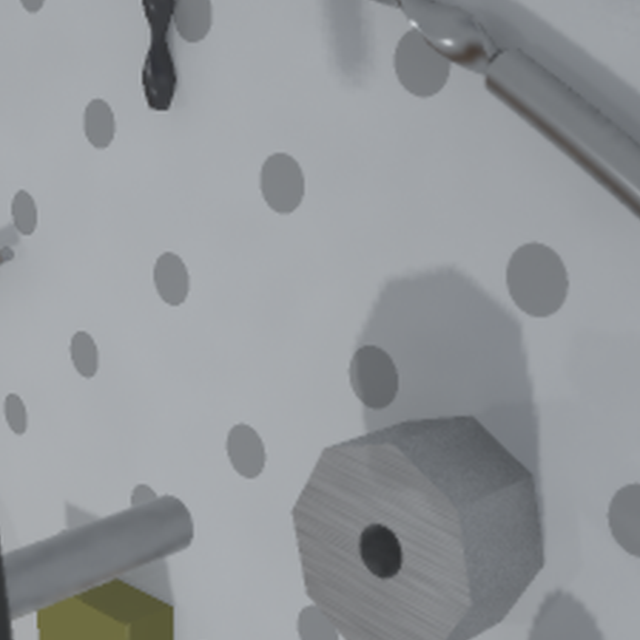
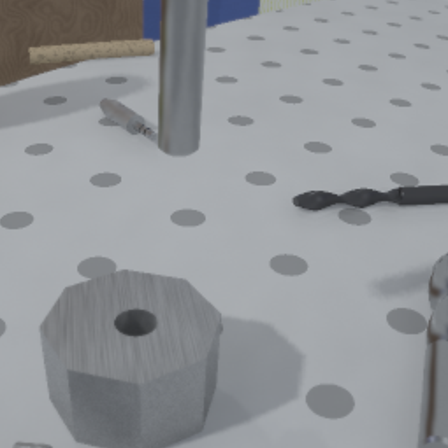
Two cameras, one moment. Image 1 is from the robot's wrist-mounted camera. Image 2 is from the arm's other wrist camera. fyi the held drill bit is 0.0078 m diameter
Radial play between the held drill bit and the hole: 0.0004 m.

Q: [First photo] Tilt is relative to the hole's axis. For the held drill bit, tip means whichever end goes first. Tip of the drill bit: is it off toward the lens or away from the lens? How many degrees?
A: Away from the lens, 4°

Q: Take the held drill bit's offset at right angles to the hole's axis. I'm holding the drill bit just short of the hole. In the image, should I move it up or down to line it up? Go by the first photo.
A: down

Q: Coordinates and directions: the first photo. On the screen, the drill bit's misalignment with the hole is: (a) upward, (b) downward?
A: (a) upward

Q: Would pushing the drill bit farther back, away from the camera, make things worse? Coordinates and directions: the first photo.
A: Yes

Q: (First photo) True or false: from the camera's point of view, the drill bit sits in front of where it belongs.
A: False

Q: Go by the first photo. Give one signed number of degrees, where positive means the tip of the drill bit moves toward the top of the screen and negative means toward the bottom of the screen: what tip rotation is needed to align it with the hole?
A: -3
